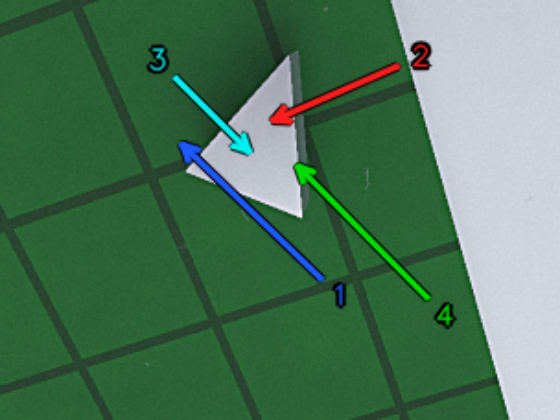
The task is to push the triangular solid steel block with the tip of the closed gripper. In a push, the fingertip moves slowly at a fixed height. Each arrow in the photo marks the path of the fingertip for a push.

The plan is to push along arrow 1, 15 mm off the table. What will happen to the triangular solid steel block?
It slides, and turns clockwise by about 20° (seen from above).
